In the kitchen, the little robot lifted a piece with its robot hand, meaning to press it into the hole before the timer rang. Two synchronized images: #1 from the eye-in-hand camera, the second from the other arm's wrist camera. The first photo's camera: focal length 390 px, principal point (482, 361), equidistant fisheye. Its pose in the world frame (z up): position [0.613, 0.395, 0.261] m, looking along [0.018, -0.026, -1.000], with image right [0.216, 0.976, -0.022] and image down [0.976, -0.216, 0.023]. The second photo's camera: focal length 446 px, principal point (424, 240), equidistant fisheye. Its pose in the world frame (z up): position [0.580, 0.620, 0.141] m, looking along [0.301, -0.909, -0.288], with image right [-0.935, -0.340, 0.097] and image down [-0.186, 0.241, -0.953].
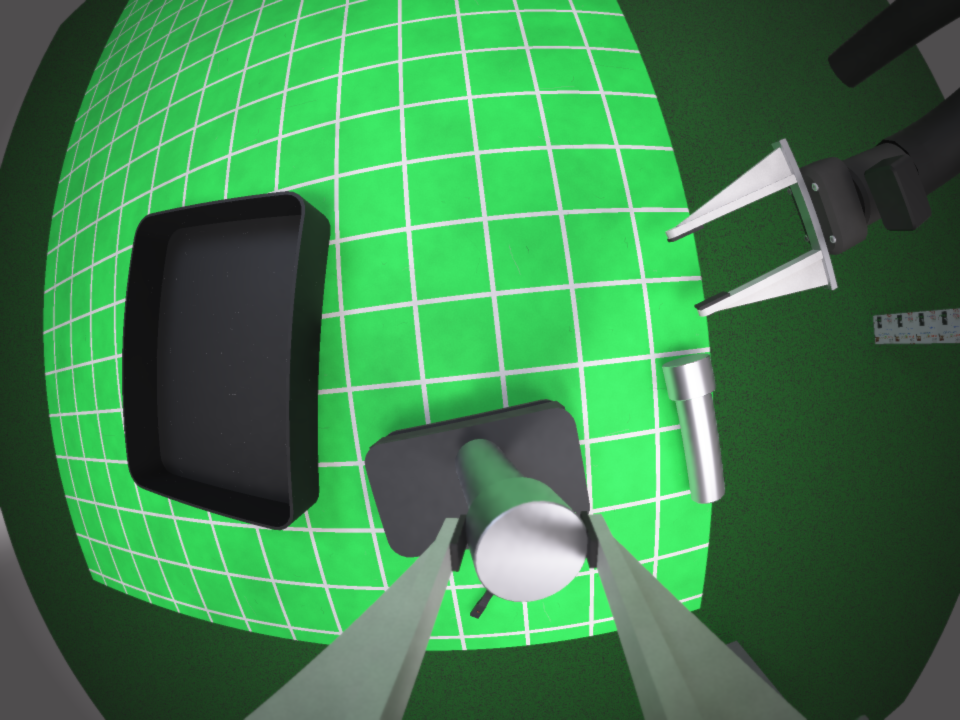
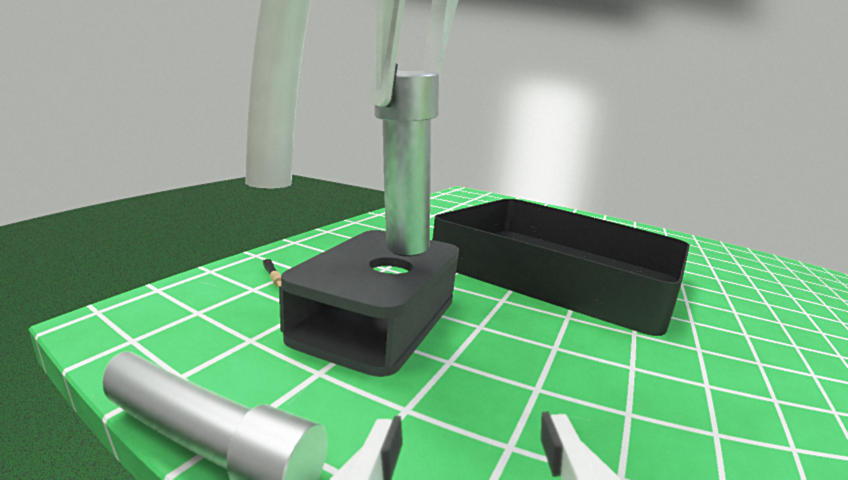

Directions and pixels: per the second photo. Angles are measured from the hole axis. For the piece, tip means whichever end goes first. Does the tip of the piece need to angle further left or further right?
Further left
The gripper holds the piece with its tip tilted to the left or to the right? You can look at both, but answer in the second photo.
The tip is tilted to the right.
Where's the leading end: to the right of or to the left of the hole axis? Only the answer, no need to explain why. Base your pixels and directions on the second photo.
Right
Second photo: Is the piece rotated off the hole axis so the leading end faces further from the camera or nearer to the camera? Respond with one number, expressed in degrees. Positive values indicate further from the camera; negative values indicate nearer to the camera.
9
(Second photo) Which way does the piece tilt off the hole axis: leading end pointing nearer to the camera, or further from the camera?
Further
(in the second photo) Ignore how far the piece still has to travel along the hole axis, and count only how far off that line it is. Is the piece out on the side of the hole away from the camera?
No
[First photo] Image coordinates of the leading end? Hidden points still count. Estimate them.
(479, 462)
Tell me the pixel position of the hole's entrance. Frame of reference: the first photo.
(481, 473)
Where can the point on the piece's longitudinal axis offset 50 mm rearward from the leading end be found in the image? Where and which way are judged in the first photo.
(497, 493)
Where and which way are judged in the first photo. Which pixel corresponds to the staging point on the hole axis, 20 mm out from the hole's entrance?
(481, 484)
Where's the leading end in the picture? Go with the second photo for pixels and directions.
(408, 247)
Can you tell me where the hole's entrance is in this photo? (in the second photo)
(391, 265)
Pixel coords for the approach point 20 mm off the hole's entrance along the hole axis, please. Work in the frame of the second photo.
(393, 234)
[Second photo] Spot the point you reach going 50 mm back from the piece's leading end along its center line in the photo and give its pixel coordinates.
(407, 169)
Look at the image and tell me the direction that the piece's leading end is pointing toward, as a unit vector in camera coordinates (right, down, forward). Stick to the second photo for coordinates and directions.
[0.00, 0.90, 0.43]
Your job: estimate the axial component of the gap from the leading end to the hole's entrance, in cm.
1.40 cm
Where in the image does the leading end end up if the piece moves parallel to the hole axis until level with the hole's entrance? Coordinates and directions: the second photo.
(406, 269)
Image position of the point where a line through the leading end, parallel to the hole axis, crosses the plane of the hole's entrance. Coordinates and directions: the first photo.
(479, 455)
